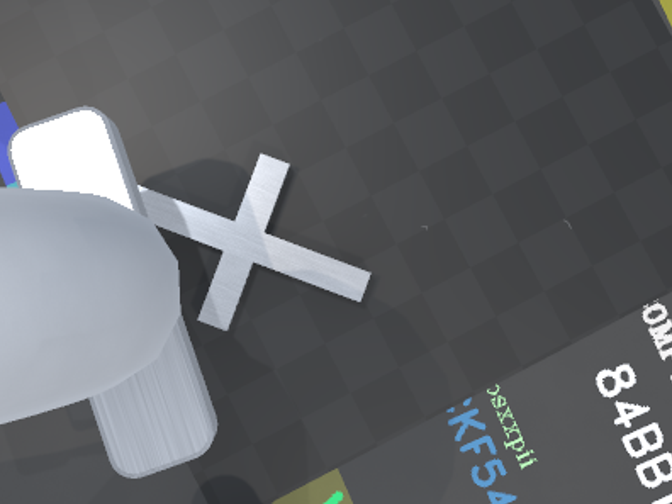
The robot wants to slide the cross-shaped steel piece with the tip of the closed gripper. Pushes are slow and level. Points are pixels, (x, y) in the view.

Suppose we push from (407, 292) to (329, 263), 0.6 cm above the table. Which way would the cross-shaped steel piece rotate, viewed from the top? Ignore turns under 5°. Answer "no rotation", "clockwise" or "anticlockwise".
no rotation
